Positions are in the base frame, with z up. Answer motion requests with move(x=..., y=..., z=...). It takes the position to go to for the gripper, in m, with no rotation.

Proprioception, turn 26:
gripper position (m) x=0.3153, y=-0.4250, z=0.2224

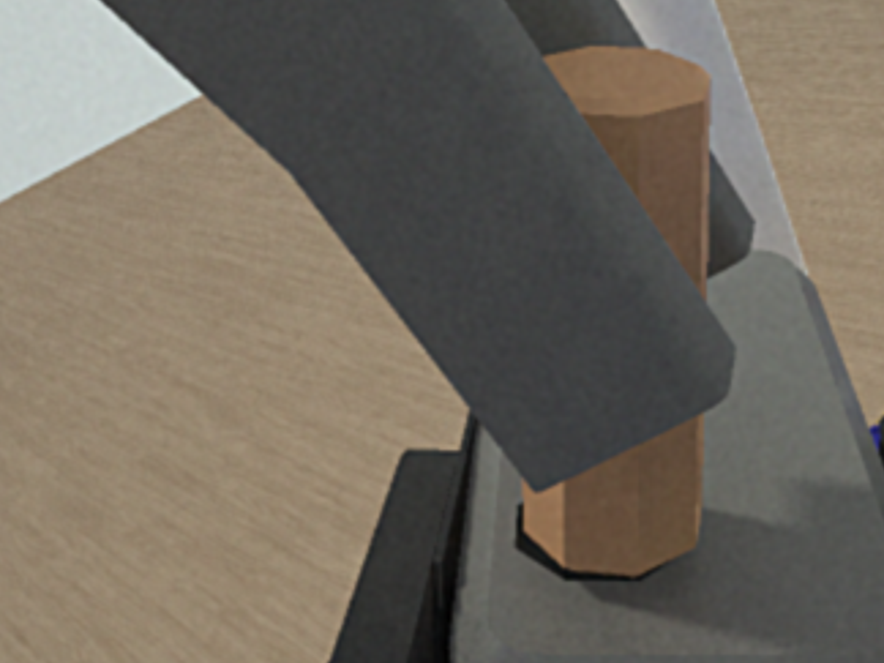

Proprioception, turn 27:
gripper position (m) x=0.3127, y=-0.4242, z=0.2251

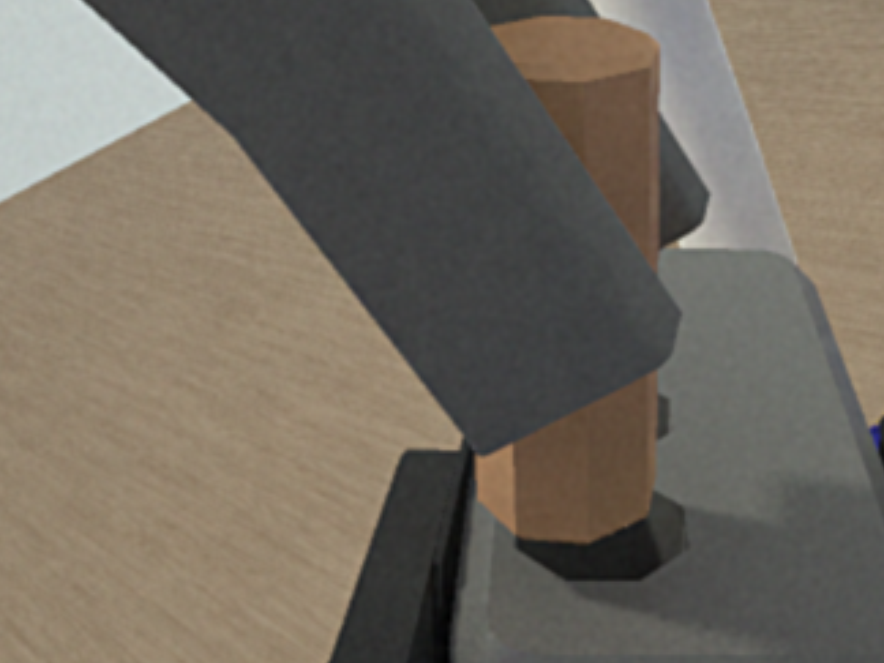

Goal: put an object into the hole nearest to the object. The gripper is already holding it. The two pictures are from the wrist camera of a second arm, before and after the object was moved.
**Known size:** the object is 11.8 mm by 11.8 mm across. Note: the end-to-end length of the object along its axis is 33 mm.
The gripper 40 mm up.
move(x=0.3127, y=-0.4242, z=0.2651)
